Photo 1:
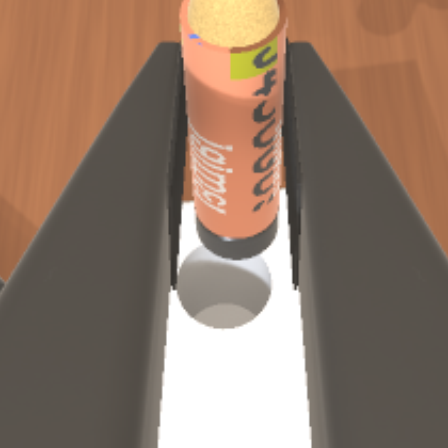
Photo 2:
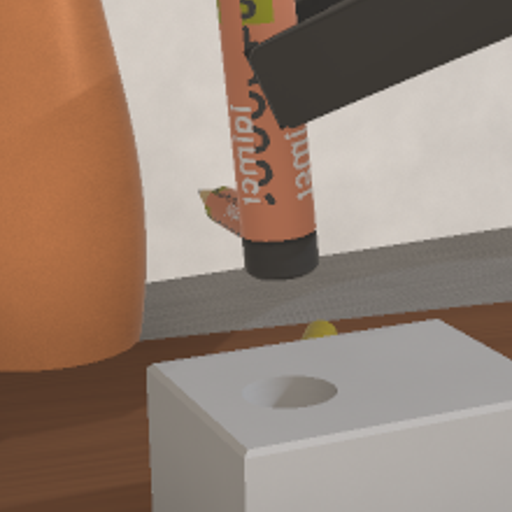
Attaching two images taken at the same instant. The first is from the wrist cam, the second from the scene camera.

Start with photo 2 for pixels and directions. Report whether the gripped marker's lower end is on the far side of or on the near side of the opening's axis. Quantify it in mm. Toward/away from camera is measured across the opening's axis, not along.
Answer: 3 mm to the far side
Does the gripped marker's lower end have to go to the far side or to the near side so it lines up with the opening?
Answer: Near side
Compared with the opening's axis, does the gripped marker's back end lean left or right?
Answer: Left
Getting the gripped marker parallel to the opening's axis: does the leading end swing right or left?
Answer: Left
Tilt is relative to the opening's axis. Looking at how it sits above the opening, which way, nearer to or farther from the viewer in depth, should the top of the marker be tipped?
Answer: Away from the viewer
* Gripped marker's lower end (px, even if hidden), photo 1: [237, 226]
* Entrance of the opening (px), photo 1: [224, 283]
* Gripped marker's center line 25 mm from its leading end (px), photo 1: [235, 147]
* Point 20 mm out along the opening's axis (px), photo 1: [223, 239]
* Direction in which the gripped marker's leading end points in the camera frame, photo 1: [0.01, 0.65, 0.76]
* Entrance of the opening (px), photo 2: [289, 391]
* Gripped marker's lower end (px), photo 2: [282, 270]
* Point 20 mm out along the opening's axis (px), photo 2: [287, 298]
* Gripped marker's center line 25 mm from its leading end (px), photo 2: [270, 151]
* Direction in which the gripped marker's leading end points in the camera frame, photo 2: [0.08, 0.96, 0.26]
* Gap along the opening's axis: 25 mm
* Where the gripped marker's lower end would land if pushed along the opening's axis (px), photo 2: [285, 387]
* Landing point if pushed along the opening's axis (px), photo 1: [236, 282]
